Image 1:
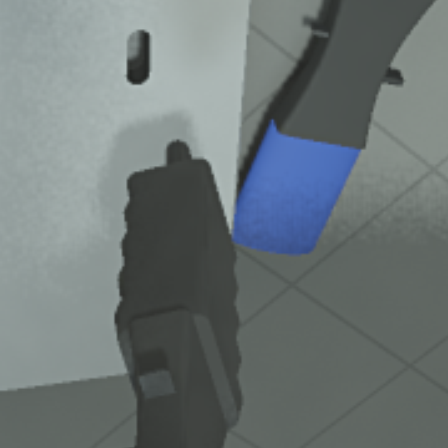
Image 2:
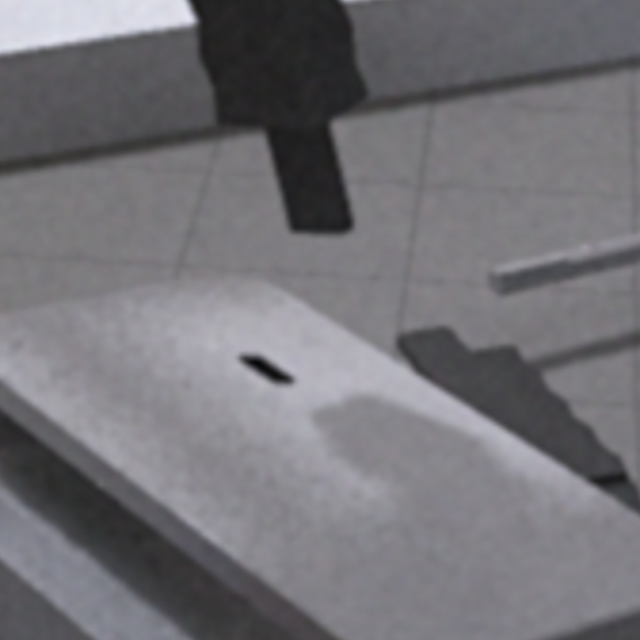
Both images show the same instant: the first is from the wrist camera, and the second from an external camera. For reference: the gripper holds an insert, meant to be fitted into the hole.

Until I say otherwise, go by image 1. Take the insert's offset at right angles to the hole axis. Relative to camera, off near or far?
Far

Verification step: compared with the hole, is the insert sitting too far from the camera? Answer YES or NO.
YES

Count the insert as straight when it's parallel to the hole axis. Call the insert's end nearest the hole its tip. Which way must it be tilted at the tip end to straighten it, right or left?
left

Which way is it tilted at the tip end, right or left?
right

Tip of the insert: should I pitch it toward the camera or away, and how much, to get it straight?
Toward, 16°

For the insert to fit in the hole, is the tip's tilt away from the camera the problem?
Yes

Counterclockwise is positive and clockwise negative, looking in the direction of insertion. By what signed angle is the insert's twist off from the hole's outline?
+16°

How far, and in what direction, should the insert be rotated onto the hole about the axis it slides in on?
16 degrees clockwise

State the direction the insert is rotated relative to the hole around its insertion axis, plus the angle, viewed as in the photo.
counterclockwise, 16°
